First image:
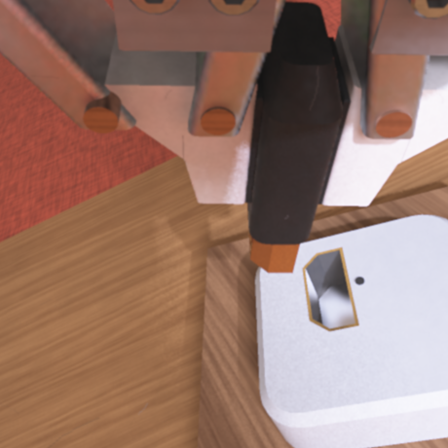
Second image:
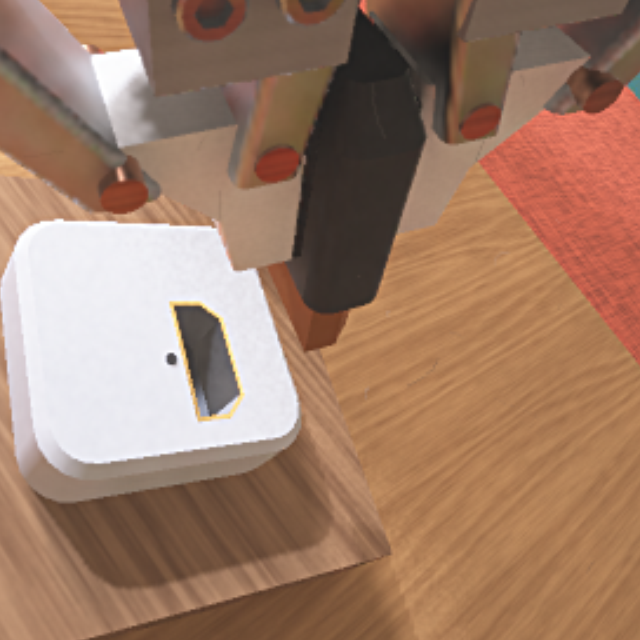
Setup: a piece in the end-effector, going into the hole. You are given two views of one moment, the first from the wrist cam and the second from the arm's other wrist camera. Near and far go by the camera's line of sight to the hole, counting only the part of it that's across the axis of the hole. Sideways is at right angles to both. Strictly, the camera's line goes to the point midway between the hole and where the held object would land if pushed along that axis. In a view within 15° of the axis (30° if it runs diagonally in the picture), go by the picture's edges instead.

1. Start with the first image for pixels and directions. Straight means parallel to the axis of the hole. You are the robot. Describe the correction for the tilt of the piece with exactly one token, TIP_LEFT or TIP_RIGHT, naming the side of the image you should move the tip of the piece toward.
TIP_RIGHT
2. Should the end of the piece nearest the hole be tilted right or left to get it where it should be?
right
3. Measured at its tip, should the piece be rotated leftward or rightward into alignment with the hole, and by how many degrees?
Rightward, 21°
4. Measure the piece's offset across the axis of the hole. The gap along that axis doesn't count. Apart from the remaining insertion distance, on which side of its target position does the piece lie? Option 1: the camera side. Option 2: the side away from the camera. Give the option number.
2
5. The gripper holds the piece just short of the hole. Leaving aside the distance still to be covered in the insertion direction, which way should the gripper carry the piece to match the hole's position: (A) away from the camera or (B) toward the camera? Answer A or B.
B
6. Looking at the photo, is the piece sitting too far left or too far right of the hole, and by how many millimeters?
Too far left, 6.4 mm
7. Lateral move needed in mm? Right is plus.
6.4 mm
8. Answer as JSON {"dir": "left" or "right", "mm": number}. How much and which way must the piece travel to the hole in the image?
{"dir": "right", "mm": 6.4}
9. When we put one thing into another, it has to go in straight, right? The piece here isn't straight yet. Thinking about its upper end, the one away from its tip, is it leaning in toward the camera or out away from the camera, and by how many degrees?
In toward the camera, 15 degrees.
